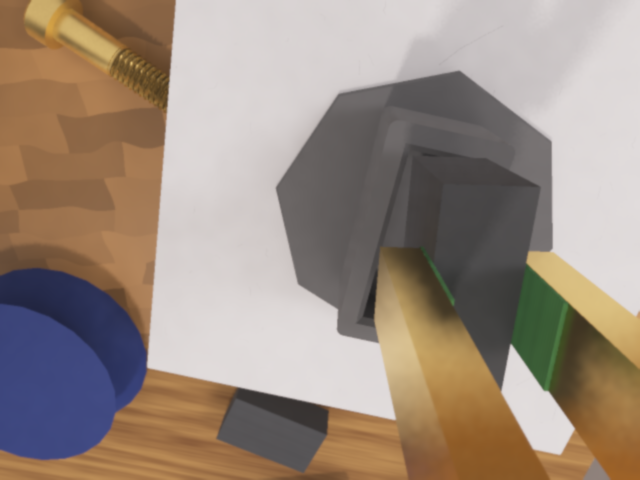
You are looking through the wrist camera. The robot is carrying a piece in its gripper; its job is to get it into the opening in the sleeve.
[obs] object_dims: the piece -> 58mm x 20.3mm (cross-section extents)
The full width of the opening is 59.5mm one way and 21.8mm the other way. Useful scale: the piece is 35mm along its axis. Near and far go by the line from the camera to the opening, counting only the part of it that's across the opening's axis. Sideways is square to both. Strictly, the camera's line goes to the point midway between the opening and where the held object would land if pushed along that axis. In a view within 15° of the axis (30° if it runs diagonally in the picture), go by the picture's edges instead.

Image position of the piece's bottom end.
[437, 254]
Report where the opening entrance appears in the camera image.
[418, 249]
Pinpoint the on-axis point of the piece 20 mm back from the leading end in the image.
[455, 283]
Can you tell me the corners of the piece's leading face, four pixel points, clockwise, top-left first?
[412, 155], [486, 158], [458, 341], [394, 339]
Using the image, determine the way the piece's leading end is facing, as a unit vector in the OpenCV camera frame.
[0.00, -0.33, 0.94]
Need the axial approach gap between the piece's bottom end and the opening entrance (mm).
10.4
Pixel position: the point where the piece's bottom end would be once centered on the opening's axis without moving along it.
[422, 262]
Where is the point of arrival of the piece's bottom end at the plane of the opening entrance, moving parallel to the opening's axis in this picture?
[431, 241]
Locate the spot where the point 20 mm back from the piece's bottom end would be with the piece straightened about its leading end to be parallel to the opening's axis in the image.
[449, 286]
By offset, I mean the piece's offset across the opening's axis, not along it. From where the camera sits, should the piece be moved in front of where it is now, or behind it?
behind
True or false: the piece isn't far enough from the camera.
True
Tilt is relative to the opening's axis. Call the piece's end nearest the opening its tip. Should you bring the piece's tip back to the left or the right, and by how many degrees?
The right, 5°
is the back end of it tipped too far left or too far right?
right
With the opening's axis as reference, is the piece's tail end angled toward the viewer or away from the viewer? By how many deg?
1° toward
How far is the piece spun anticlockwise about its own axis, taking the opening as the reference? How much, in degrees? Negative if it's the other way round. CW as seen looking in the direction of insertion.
+10
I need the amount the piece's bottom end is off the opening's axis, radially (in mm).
5.0
